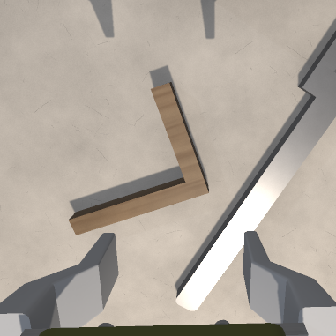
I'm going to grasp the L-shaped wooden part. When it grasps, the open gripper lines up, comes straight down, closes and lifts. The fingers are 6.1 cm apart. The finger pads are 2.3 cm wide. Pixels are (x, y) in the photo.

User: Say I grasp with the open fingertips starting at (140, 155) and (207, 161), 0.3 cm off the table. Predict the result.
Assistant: It's held firmly, and lifts cleanly.
